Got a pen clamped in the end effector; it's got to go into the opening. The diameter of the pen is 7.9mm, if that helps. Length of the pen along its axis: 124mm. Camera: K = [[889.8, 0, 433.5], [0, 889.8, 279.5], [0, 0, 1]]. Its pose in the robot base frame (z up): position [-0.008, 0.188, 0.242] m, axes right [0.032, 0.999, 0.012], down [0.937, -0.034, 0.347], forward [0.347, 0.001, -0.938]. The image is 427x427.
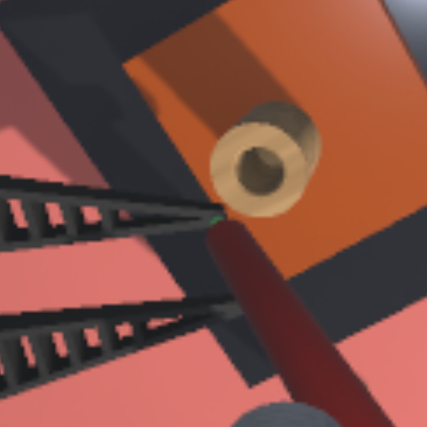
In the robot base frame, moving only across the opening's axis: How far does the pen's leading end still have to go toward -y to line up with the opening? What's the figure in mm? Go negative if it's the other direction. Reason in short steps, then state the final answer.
Move to the right ≈ 4.9 mm, along [0.03, 1.00, 0.00]
Move toward the bottom of the picture ≈ -3.4 mm, along [1.00, -0.03, 0.00]
y: 4.9 × 1.0 + -3.4 × -0.03 = 5.0 mm
So: -5.0
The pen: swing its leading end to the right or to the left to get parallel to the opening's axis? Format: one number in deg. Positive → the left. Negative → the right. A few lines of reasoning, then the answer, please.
Leading end at (213, 217)
50 mm back along its center line: (272, 308)
If it were straight, that would be at (134, 318)
The difference has a component of 132.5 px to the right
At about 7.11 px/mm, that's 132.5 / 7.11 = 18.6 mm
Its tail end leans asin(18.6 / 50) = 22° that way, so its leading end points to the left
So: -22
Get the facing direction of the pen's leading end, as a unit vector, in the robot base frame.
[-0.01, -0.37, -0.93]
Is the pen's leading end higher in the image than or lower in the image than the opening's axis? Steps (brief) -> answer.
Leading end at (213, 217), opening at (258, 171)
Gap along the axis ≈ 23.4 mm
Pushed straight in, it lands at (237, 186)
Its miss has a component of 15.5 px toward the bottom of the picture
Scale that way ≈ 4.54 px/mm
Offset = 15.5 / 4.54 = 3.4 mm
So: Lower
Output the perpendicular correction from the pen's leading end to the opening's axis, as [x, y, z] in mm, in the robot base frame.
[-3.2, 5.0, 0.0]
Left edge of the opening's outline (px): (234, 171)
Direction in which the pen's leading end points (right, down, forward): [-0.38, -0.32, 0.87]
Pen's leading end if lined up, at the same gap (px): (237, 199)
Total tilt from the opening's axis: 22 degrees
